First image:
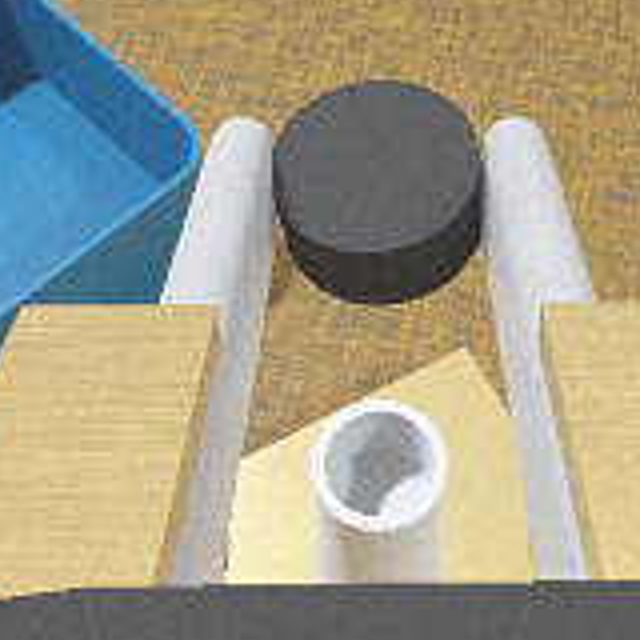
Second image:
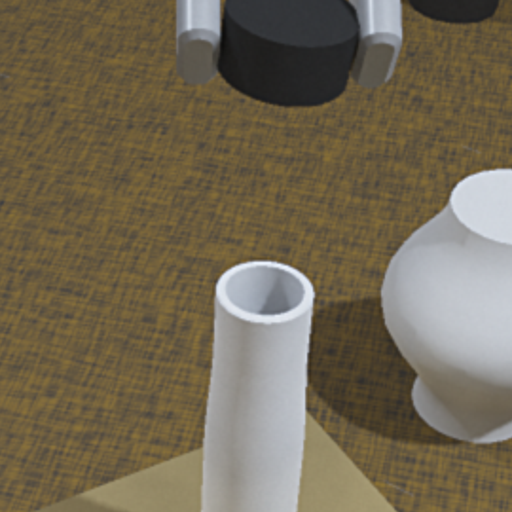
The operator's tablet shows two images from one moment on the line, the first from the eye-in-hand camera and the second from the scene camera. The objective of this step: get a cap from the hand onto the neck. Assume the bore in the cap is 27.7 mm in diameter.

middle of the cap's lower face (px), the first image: (384, 219)
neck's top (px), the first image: (379, 462)
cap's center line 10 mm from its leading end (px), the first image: (377, 181)
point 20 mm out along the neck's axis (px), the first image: (379, 418)
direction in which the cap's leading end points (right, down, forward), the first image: [0.08, 0.60, 0.79]
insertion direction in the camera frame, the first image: [-0.02, 0.60, 0.80]
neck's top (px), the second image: (264, 290)
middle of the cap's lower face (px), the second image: (281, 71)
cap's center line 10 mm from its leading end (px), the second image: (289, 31)
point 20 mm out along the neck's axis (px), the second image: (269, 229)
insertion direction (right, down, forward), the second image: [-0.04, 0.69, 0.72]
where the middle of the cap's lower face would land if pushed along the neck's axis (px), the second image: (264, 312)
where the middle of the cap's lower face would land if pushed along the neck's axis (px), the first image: (383, 416)
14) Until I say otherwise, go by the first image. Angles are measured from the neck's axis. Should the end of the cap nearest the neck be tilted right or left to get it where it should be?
left
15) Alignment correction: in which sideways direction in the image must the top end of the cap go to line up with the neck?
Right
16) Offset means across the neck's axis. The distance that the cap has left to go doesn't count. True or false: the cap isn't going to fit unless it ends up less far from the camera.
True
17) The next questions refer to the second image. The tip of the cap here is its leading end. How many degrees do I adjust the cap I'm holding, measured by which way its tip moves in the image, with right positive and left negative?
6°
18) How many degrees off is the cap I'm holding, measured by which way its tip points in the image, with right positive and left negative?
-6°
